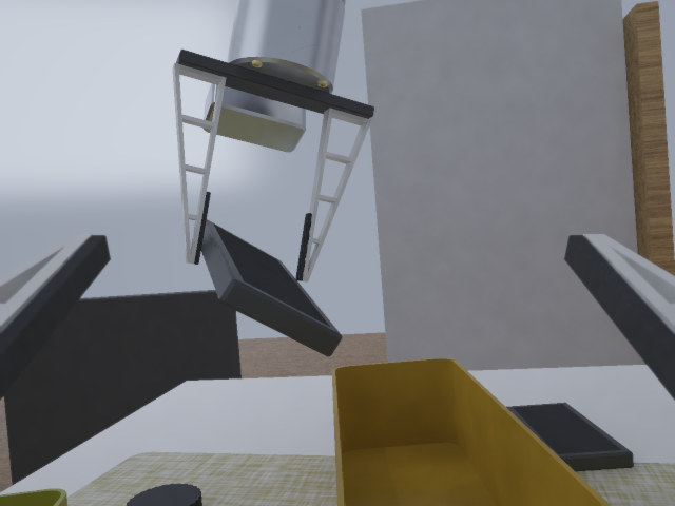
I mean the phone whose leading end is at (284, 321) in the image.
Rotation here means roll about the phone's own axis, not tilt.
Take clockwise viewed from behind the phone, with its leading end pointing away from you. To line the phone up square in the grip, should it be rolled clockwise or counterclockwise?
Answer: clockwise
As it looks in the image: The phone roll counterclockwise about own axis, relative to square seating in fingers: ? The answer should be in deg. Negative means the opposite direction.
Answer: -19
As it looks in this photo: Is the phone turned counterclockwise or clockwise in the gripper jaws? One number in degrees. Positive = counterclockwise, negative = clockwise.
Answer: -19
